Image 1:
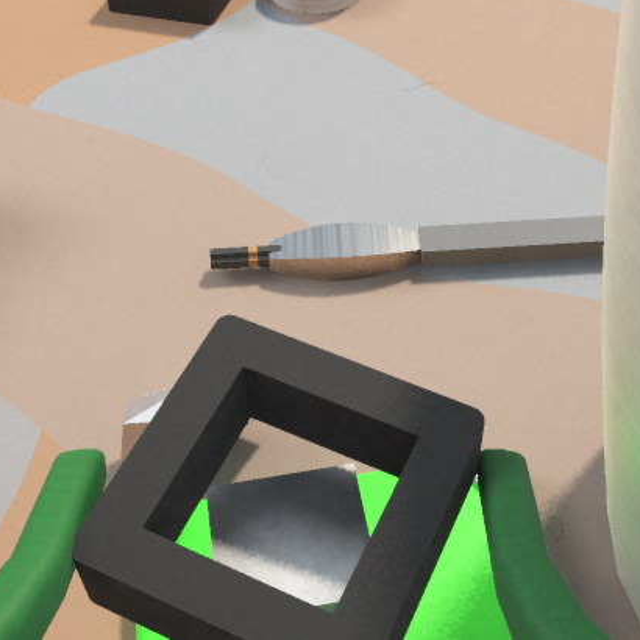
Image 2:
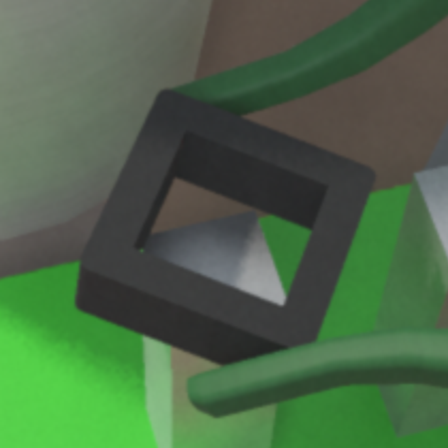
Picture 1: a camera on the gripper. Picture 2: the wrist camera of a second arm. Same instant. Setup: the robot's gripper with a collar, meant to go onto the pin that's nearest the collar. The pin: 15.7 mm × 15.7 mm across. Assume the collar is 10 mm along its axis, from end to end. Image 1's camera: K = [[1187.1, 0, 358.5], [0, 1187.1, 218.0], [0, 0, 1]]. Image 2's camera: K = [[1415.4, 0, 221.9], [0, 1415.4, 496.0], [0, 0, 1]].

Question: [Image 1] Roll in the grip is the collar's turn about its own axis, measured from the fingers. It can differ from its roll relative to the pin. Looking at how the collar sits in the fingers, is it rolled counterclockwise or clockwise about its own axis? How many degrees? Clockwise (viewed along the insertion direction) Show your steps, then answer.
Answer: Across its lower end, its midline runs from [162, 472] to [426, 587]
Square in the fingers, that would run from [141, 528] to [438, 527]
So it's rolled about 25° clockwise
Final answer: 25° clockwise
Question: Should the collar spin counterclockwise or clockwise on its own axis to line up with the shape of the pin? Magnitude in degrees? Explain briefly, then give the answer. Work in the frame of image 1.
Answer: Across its lower end, its midline runs from [162, 472] to [426, 587]
Matched to the pin, that would run from [141, 553] to [434, 503]
So it's rolled about 35° clockwise
Final answer: 35° counterclockwise
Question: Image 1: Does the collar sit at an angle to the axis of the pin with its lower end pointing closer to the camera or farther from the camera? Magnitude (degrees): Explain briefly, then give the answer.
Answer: If it were straight, the collar would be seen about 34° from end-on
It's seen about 26° from end-on
Its top leans 34 - 26 = 8° closer to the camera, so its lower end points farther from the camera
Final answer: 8° farther
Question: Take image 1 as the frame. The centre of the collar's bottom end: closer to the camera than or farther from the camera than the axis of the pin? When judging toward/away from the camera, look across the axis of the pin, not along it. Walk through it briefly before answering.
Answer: Image 1: lower end at [289, 528], pin at [290, 538]
Image 2: lower end at [220, 260], pin at [213, 273]
Let g be the gap along the axis, d the offset away from image 1's camera, and s the offset to the right in image 1
s ≈ 0.1 mm
In image 1 it looks 1.0 mm out along the axis: 0.56 g + 0.83 d = 1.0
In image 2 it looks 1.7 mm out along the axis: 0.52 g - 0.23 d + 0.82 s = 1.7
Solving: g = 2.8 mm, d = -0.7 mm
Final answer: Closer
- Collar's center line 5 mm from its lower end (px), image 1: [287, 504]
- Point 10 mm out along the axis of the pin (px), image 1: [283, 477]
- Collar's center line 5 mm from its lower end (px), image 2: [226, 237]
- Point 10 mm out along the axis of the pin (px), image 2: [215, 230]
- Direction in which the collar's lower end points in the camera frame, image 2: [-0.17, 0.40, 0.90]
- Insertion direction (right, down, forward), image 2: [-0.03, 0.38, 0.93]
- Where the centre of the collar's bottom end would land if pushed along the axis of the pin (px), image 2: [219, 272]
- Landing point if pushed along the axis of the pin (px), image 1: [291, 544]
